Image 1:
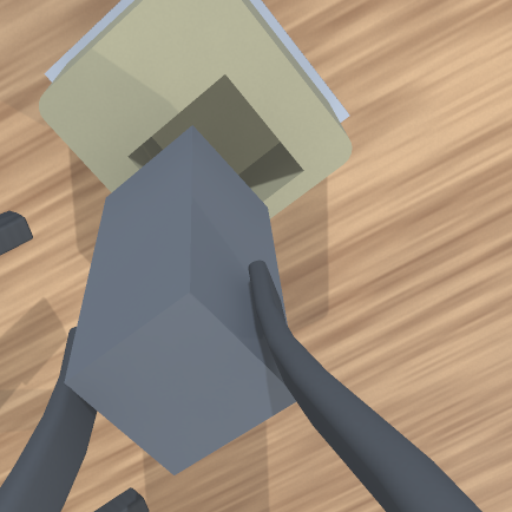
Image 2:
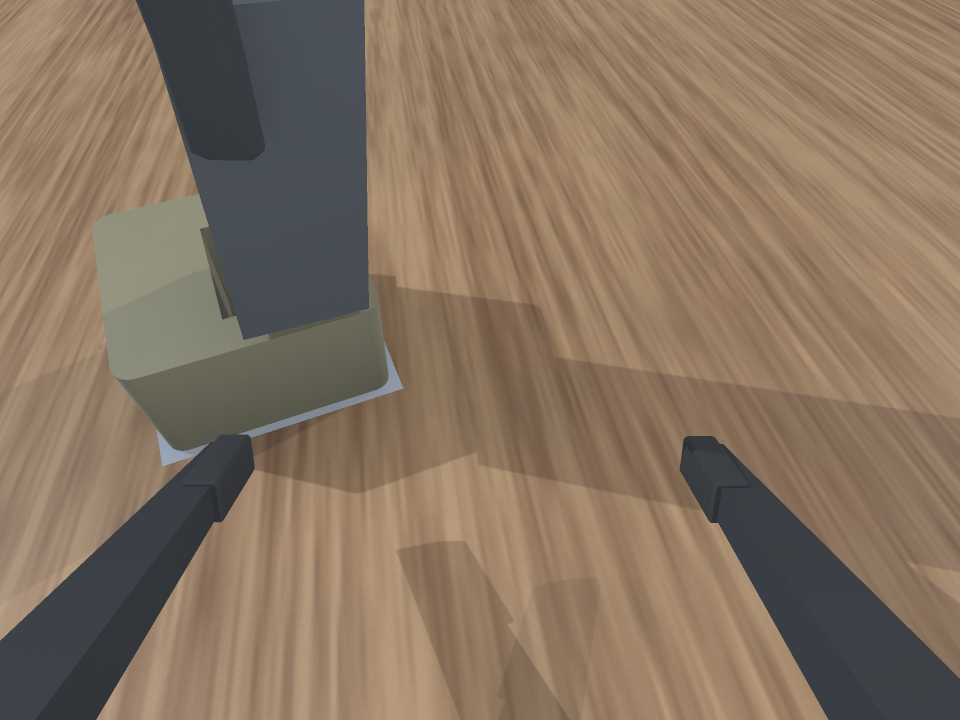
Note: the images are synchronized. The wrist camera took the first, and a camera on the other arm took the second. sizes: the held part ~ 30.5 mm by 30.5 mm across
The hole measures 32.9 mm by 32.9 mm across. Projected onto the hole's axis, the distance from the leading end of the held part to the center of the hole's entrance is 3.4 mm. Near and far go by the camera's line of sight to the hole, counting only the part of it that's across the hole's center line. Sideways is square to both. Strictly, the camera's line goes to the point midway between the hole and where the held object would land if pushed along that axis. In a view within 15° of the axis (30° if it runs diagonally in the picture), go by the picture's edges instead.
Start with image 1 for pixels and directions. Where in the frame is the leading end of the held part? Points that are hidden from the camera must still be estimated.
(186, 202)

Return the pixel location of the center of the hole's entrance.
(215, 163)

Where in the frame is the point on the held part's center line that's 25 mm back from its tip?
(185, 248)

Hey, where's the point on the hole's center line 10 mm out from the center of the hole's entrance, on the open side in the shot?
(215, 175)

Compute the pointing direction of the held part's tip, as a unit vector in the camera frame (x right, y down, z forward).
[0.07, -0.54, 0.84]

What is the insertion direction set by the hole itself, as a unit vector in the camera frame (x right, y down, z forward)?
[0.08, -0.46, 0.88]

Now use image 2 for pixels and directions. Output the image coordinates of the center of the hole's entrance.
(273, 255)

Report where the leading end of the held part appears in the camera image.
(291, 276)

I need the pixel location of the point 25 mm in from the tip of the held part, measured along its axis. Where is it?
(279, 204)

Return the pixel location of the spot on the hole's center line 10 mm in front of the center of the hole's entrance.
(265, 228)

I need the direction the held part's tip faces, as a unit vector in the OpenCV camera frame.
[-0.13, 0.53, 0.84]

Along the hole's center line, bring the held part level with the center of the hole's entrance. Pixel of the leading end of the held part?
(294, 285)

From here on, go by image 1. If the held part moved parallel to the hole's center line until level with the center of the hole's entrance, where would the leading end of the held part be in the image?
(186, 198)

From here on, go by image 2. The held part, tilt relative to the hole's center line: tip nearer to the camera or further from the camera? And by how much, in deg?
Further, 3°

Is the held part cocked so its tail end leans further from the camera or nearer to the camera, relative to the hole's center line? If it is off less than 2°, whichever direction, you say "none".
Nearer

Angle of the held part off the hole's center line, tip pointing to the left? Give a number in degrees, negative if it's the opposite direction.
4

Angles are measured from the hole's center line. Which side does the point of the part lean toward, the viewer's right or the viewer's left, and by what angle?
The viewer's left, 4°

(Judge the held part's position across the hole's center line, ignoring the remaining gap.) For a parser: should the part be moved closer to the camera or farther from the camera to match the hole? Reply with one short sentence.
It should be moved farther from the camera.

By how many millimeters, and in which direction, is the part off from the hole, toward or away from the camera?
11.9 mm toward the camera

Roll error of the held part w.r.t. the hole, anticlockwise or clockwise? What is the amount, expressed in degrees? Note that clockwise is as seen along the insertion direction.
Anticlockwise, 1°

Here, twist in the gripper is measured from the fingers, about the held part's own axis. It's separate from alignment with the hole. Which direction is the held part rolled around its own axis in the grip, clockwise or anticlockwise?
Anticlockwise
